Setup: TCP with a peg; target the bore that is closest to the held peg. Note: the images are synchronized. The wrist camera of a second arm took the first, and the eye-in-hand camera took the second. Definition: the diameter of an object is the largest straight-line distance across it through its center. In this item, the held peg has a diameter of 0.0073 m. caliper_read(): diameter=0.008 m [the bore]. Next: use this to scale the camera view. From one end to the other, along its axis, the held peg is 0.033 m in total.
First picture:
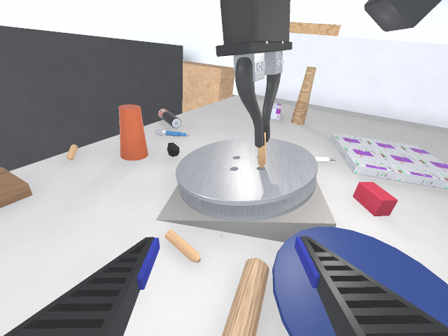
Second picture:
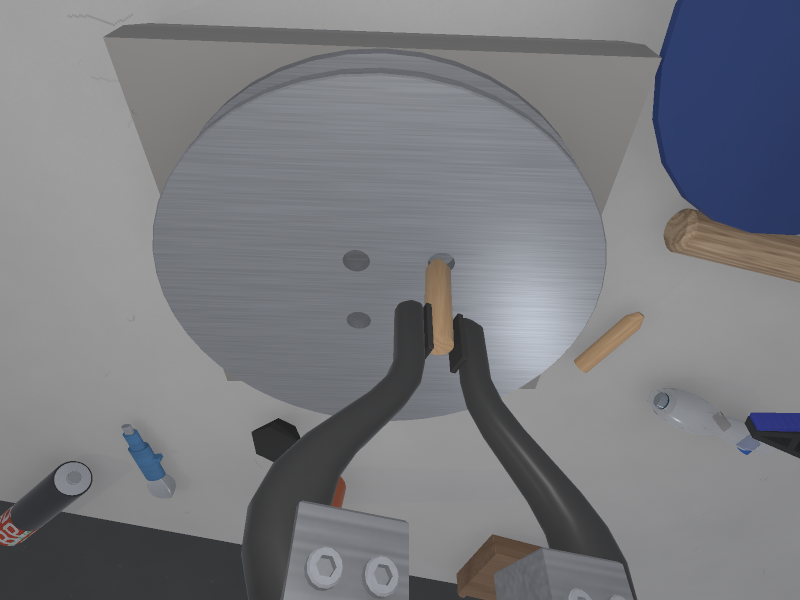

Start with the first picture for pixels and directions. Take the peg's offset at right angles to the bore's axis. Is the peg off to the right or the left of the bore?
It's off to the right.

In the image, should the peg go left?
Yes

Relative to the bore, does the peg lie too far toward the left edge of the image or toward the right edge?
It lies too far toward the right edge.

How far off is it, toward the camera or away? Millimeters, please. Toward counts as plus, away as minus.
-1 mm

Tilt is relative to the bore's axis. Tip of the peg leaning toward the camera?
Yes

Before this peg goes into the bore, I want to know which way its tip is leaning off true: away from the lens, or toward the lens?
Toward the lens

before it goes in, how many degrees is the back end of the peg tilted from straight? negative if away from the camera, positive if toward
-3°
